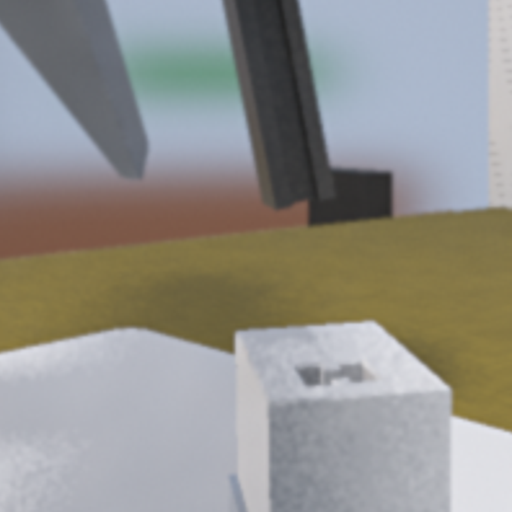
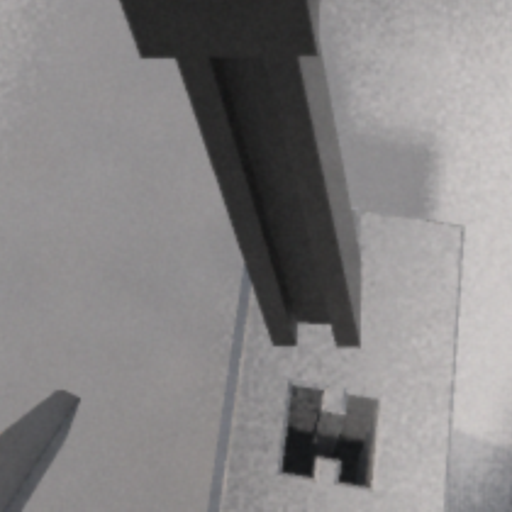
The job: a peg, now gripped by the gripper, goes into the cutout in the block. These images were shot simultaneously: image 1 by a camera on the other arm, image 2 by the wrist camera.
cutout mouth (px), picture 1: (336,372)
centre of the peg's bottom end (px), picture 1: (298,200)
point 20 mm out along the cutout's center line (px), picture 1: (334,230)
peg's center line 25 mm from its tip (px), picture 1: (264,26)
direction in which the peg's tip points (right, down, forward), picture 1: [0.18, 0.97, 0.13]
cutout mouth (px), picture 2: (331,434)
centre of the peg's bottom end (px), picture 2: (317,305)
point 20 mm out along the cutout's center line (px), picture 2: (350,371)
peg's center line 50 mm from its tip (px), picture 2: (253,55)
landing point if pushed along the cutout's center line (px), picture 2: (299,385)
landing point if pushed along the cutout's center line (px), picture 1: (300,364)
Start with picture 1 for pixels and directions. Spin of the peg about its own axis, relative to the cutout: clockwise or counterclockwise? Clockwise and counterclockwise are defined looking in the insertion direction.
counterclockwise
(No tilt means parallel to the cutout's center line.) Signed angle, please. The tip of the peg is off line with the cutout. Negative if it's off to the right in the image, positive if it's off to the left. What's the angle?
-10°
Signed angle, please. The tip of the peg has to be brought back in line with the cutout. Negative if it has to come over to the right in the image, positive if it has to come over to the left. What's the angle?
10°
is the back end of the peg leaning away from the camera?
no
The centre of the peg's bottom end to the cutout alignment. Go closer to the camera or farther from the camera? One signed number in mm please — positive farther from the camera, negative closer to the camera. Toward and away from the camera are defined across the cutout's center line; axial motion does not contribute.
-3.9
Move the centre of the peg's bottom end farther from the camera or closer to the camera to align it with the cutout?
closer
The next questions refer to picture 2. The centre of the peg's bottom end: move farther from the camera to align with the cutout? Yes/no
no
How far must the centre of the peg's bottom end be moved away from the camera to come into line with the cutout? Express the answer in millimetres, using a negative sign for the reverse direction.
-4.2
